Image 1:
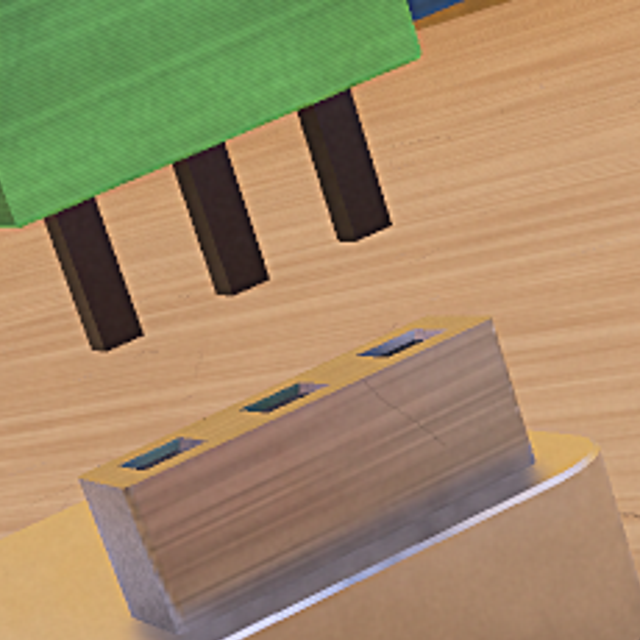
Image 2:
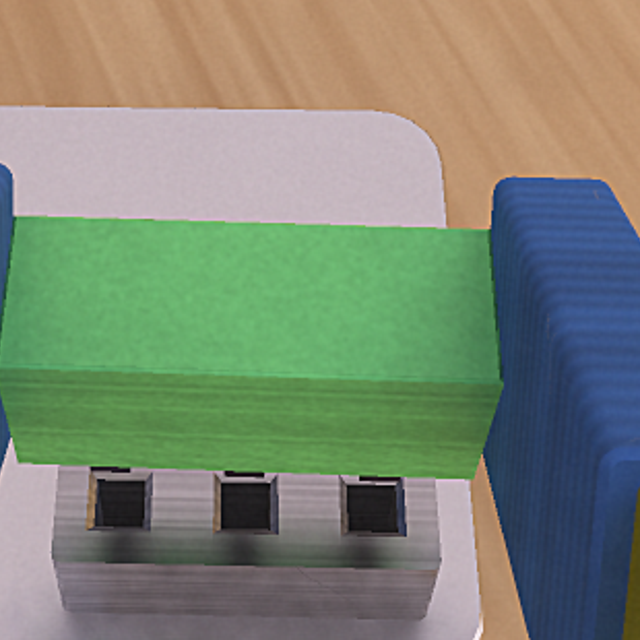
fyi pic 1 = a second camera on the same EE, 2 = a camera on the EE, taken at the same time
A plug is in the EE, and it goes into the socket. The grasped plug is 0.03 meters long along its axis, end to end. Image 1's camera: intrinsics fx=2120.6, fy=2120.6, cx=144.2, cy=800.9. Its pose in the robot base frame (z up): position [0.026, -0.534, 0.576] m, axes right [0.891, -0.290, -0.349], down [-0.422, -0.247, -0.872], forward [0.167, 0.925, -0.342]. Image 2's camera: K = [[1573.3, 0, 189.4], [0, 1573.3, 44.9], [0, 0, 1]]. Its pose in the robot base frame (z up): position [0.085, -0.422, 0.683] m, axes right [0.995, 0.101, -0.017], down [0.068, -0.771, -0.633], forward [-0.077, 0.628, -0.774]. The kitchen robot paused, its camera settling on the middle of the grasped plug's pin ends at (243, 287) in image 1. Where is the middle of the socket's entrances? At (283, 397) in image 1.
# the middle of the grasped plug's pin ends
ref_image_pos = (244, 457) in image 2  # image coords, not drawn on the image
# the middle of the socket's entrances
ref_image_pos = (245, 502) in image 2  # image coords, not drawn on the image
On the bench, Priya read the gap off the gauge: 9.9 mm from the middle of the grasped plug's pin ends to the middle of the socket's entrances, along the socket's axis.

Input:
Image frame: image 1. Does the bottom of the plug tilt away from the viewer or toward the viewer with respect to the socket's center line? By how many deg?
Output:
away, 1 degree
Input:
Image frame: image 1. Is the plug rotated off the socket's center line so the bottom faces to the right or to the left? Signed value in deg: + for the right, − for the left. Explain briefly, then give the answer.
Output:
Bottom at (243, 287)
20 mm back along its center line: (163, 49)
If it were straight, that would be at (160, 50)
The difference has a component of 2.5 px to the right
At about 12.53 px/mm, that's 2.5 / 12.53 = 0.2 mm
Its upper end leans asin(0.2 / 20) = 1° that way, so its bottom points to the left
So: -1
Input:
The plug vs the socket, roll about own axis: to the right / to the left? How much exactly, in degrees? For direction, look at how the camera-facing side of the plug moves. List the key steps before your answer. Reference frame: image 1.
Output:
Across its bottom, its midline runs from (98, 351) to (383, 225)
Matched to the socket, that would run from (99, 351) to (381, 225)
So it's rolled about 1° to the left
So: left, 1 degree
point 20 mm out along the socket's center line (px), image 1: (204, 169)
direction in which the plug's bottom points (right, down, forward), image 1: [0.34, 0.87, 0.37]
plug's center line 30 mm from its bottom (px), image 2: (248, 296)
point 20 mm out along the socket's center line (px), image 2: (248, 406)
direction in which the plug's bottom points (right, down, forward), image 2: [0.02, 0.61, 0.79]
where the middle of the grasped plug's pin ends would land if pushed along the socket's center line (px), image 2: (243, 502)
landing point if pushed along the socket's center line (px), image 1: (281, 398)
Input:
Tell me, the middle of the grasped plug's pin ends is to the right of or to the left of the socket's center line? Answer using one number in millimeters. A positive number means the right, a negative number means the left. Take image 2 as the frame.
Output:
-0.2
